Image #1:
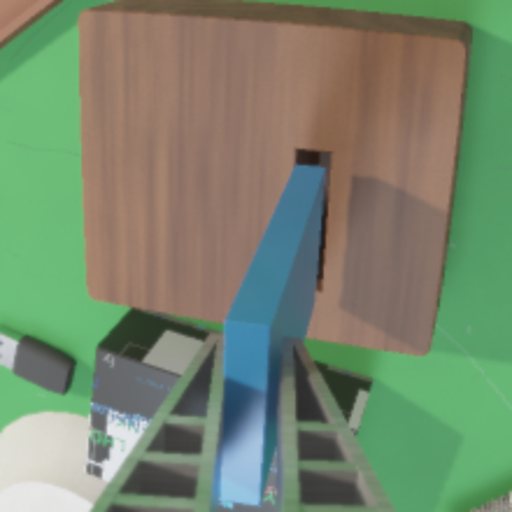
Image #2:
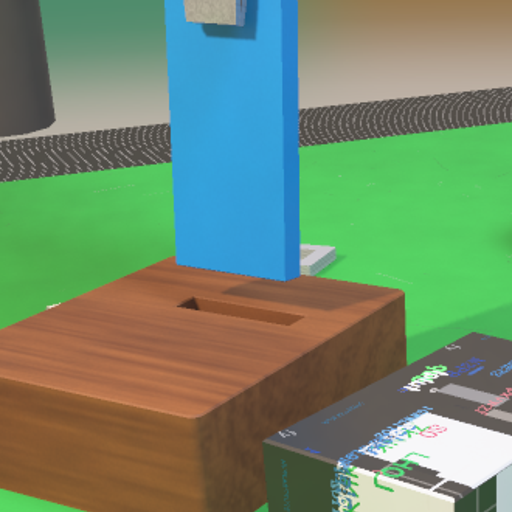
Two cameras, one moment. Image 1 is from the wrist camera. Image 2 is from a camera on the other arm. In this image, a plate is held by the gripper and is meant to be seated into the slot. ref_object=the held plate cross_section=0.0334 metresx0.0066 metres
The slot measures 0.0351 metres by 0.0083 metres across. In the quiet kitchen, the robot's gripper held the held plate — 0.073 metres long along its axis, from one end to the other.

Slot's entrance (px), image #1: (309, 222)
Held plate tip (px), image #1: (305, 236)
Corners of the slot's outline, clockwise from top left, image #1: (296, 148), (331, 153), (321, 291), (288, 286)
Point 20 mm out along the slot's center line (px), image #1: (288, 255)
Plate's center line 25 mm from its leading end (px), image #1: (289, 284)
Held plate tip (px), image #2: (237, 270)
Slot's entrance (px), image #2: (239, 310)
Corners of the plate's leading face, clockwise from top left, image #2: (176, 264), (192, 260), (300, 277), (285, 282)
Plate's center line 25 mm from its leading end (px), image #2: (234, 170)
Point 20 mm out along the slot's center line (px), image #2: (232, 233)
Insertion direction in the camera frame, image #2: [0.02, 0.90, 0.44]
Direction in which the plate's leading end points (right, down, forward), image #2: [-0.03, 0.93, 0.36]
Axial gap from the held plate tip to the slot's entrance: 10 mm
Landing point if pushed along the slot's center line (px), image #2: (240, 308)
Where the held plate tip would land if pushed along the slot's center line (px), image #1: (314, 220)
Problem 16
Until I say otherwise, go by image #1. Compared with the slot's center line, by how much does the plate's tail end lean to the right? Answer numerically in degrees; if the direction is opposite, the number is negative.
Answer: 6
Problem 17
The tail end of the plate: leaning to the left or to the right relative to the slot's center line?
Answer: Right
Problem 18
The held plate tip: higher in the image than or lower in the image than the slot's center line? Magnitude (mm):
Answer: 1 mm higher
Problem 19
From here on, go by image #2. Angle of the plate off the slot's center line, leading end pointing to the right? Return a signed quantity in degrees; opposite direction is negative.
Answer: -3
